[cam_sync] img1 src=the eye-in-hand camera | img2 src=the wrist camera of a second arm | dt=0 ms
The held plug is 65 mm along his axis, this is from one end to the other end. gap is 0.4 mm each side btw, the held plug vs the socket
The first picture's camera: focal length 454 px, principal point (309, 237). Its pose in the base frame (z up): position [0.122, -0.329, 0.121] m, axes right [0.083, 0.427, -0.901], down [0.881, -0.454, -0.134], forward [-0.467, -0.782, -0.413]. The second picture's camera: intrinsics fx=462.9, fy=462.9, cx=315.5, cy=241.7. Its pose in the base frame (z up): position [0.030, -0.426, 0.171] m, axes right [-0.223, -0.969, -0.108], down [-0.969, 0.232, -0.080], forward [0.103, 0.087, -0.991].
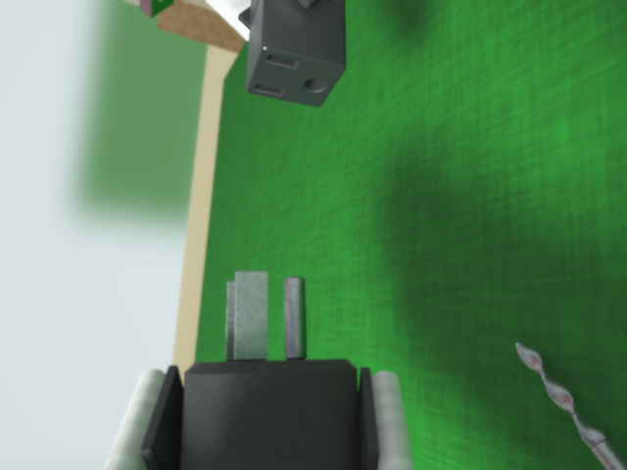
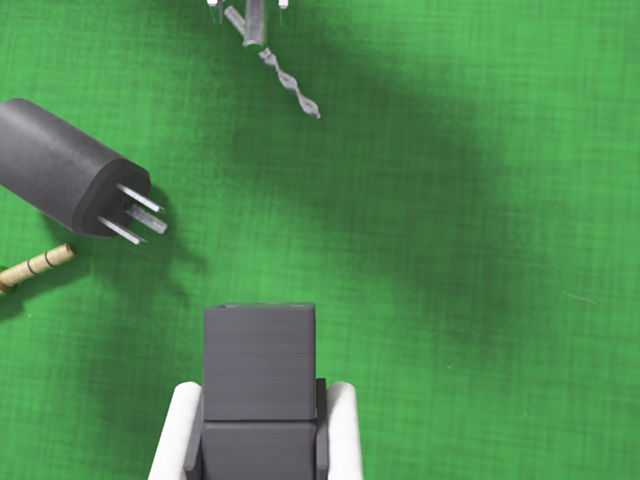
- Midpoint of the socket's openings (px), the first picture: (294, 81)
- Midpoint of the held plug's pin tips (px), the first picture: (269, 276)
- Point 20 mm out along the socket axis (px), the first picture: (292, 149)
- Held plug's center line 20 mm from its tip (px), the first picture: (269, 370)
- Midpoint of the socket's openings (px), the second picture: (265, 304)
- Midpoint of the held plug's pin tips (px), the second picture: (252, 32)
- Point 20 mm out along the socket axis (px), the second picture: (265, 204)
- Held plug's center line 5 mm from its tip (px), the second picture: (252, 8)
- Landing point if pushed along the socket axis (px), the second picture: (250, 306)
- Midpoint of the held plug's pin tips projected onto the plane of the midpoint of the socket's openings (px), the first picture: (276, 71)
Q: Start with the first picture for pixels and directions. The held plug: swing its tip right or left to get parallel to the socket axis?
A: Right
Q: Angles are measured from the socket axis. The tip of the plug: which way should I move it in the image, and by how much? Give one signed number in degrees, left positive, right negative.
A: -2°
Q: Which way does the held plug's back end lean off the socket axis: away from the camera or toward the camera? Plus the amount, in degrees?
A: 1° away
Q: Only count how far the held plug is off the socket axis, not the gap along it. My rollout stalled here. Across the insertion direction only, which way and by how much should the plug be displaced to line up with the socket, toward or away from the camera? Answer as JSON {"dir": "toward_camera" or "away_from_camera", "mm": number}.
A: {"dir": "away_from_camera", "mm": 3.6}
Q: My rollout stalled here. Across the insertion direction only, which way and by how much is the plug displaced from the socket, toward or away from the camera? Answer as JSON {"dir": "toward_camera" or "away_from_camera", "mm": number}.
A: {"dir": "toward_camera", "mm": 3.6}
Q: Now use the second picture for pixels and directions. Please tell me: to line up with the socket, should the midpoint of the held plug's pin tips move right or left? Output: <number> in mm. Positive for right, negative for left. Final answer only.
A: 2.8
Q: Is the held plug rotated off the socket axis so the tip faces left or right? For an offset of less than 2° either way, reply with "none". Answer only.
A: none
